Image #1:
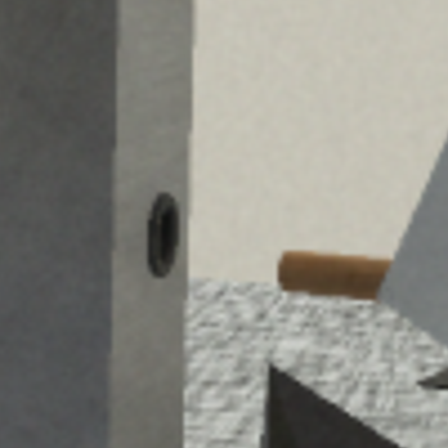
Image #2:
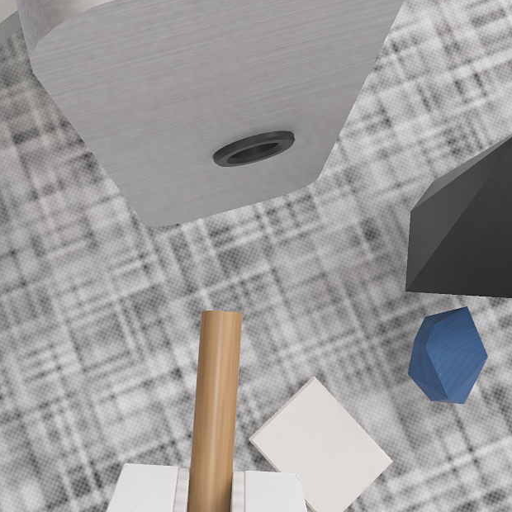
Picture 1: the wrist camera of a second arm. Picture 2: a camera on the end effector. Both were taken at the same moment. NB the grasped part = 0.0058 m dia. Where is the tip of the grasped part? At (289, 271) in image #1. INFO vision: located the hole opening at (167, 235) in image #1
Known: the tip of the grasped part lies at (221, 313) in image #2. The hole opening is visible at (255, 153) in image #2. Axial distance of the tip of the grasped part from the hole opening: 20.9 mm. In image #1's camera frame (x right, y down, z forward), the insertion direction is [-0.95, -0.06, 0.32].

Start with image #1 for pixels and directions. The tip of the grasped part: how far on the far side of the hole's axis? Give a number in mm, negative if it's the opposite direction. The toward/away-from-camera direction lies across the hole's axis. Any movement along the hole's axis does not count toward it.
-10

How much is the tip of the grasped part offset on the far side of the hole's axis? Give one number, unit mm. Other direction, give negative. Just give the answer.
-10

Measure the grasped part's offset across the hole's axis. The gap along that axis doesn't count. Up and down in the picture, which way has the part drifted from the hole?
Down

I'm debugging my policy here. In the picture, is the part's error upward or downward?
Downward

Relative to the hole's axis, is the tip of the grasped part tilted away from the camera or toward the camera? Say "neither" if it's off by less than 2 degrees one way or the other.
Away

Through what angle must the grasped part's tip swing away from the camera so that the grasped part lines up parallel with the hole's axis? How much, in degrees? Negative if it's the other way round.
-19
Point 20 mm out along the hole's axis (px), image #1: (302, 246)
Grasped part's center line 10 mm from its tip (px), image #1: (351, 277)
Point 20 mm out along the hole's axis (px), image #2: (293, 285)
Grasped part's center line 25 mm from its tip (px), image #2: (209, 498)
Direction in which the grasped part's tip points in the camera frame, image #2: [0.06, -0.97, 0.24]
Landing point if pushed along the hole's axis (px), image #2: (184, 174)
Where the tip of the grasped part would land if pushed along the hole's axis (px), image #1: (143, 259)

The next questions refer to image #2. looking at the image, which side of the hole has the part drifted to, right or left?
left
